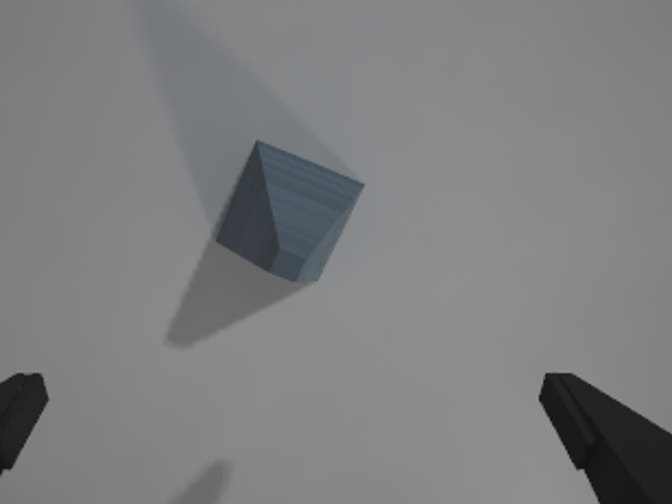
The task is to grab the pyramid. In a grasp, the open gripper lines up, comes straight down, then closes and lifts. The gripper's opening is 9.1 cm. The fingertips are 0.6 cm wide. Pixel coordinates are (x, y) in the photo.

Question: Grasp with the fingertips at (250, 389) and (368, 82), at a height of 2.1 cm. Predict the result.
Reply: It's held firmly, and lifts cleanly.
